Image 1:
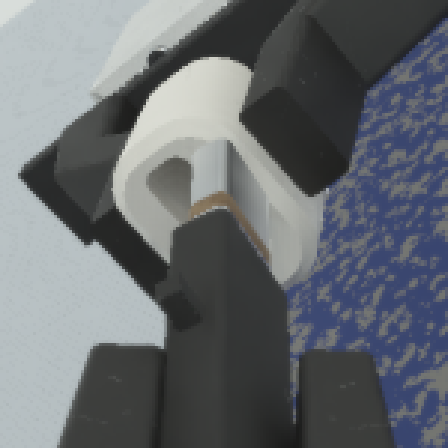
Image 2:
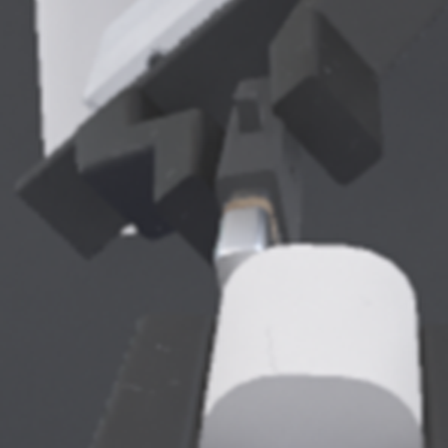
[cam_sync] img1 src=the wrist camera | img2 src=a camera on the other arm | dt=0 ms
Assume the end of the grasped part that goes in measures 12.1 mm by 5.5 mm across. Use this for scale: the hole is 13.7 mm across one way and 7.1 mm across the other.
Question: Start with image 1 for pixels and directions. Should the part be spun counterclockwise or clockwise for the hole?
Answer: Counterclockwise

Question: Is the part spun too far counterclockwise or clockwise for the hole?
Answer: Clockwise

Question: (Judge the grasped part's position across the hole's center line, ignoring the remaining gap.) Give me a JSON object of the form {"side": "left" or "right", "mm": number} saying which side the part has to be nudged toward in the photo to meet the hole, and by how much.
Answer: {"side": "left", "mm": 3.7}

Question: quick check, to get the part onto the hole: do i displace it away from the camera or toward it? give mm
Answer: away from the camera, 6.9 mm

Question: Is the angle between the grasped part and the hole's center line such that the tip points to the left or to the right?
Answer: left

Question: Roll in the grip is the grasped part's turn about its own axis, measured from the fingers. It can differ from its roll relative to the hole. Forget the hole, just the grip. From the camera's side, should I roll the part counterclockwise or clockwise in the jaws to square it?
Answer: clockwise

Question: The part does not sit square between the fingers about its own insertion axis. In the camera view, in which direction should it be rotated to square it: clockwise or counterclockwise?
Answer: Clockwise

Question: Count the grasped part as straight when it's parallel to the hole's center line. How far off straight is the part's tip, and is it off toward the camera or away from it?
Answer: 4.5°, toward the camera
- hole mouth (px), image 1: (193, 202)
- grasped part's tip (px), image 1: (231, 176)
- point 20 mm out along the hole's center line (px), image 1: (168, 275)
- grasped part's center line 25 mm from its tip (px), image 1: (230, 291)
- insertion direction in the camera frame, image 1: [0.07, -0.49, 0.87]
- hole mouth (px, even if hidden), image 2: (319, 322)
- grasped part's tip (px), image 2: (248, 299)
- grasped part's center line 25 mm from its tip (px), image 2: (258, 222)
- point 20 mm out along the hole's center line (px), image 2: (323, 230)
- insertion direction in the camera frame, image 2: [0.00, 0.50, -0.87]
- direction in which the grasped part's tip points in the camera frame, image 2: [0.03, 0.35, -0.94]
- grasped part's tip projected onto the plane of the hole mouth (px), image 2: (246, 314)
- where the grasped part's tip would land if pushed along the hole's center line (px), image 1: (233, 167)

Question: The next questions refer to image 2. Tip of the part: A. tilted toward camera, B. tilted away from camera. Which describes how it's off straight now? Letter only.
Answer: A

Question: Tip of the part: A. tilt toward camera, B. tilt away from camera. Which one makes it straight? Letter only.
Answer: B

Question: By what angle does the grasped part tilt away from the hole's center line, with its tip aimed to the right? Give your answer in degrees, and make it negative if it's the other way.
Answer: 0.4
